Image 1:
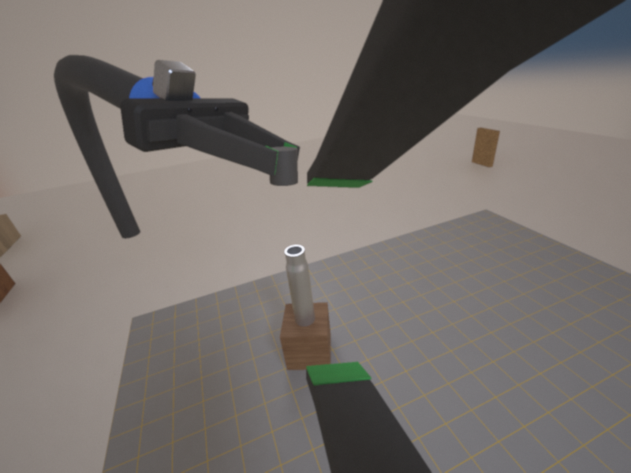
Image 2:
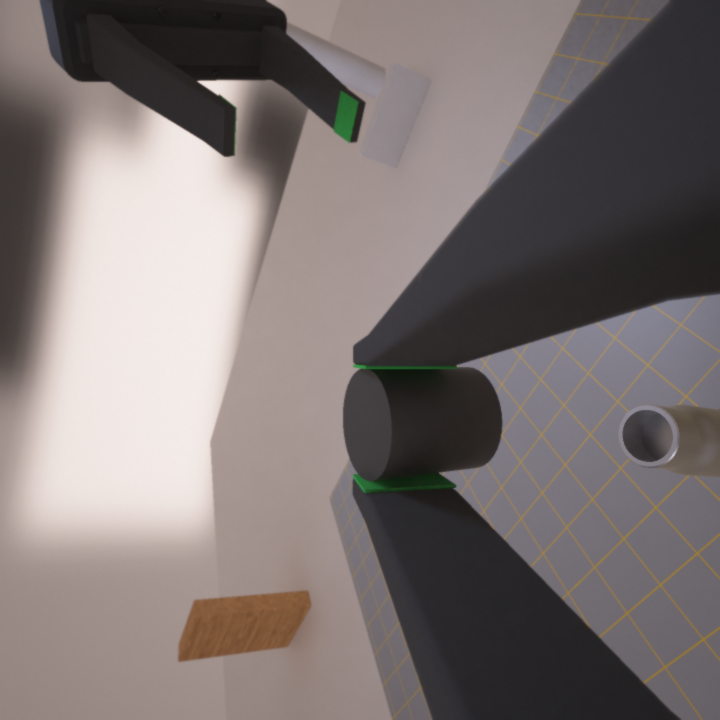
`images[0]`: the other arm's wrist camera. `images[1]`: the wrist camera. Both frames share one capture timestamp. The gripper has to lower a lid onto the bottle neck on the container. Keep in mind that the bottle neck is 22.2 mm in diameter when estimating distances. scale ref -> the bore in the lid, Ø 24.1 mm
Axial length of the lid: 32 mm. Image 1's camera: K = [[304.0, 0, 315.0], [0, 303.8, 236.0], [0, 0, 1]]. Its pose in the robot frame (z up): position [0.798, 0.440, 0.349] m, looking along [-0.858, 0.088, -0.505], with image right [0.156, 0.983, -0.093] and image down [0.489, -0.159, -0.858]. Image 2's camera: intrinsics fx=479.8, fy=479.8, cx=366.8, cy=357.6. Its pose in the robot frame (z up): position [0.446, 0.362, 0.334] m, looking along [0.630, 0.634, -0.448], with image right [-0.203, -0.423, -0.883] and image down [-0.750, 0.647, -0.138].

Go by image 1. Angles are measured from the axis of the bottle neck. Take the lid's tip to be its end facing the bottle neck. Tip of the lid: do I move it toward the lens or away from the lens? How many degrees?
Away from the lens, 6°
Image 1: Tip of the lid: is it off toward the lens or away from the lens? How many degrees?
Toward the lens, 6°
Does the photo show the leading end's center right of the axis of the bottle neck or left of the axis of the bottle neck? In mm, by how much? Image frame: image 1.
0.0 mm
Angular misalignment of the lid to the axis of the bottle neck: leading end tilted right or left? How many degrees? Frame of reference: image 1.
Left, 6°
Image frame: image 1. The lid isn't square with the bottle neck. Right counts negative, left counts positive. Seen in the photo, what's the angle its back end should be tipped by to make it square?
6°
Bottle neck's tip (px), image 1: [294, 250]
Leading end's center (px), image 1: [284, 182]
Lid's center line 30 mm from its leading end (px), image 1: [282, 151]
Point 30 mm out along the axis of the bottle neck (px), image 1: [290, 226]
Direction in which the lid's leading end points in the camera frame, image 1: [0.01, 0.91, 0.41]
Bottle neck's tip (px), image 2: [646, 435]
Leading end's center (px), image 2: [468, 416]
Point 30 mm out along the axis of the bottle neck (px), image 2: [588, 429]
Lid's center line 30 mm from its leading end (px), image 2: [371, 423]
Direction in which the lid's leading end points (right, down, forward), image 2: [0.90, 0.00, 0.44]
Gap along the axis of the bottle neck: 79.3 mm
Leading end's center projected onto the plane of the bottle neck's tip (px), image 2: [646, 435]
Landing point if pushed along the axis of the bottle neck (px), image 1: [294, 250]
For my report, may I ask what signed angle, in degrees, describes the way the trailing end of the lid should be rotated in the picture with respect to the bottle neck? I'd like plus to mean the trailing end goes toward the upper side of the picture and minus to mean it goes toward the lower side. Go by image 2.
+8°
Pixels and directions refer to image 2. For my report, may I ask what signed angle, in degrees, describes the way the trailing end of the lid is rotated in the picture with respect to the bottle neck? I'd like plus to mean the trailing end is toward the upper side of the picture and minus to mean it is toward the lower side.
-8°
